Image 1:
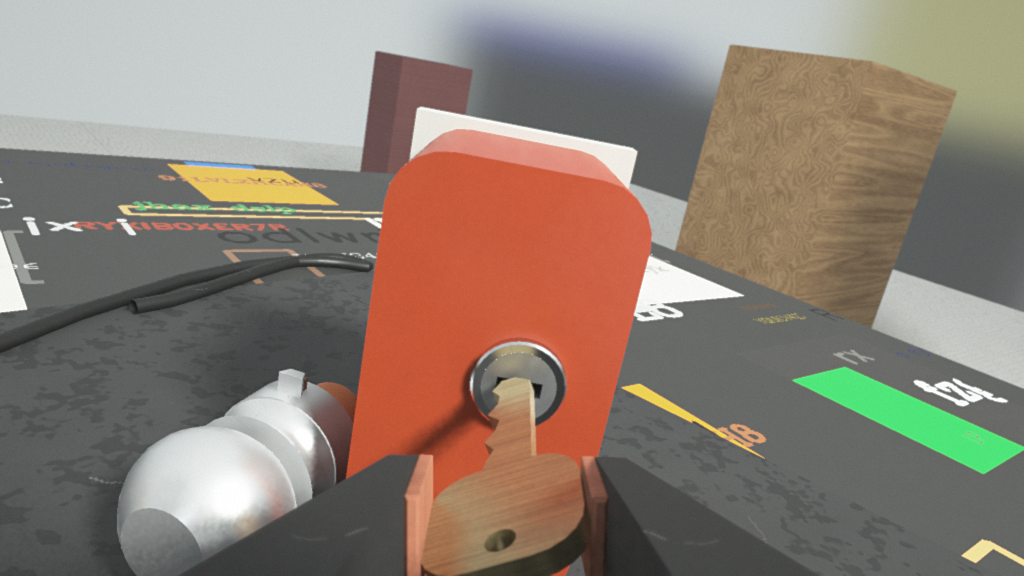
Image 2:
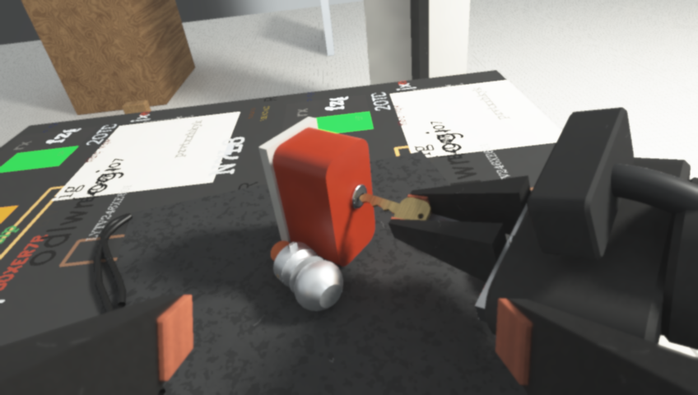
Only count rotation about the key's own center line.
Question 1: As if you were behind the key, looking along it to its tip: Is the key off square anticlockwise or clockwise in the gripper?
anticlockwise
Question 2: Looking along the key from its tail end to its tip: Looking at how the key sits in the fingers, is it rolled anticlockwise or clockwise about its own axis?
anticlockwise
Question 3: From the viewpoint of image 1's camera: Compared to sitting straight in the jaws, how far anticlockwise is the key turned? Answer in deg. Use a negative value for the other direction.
20
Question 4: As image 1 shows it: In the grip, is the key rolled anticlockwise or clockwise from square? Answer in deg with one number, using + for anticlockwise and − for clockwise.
20
